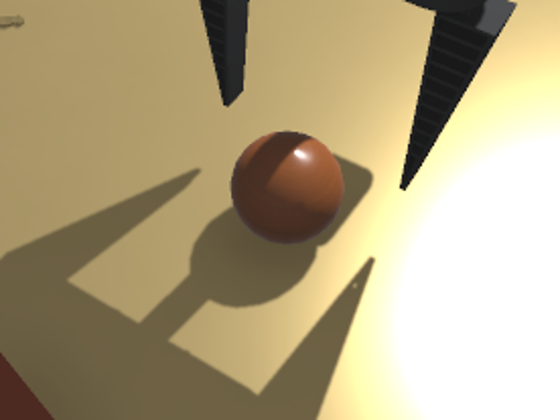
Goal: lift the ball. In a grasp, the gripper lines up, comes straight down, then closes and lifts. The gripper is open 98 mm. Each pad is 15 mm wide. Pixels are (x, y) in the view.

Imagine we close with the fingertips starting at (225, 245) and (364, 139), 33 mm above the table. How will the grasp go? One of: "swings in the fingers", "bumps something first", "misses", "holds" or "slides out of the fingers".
holds
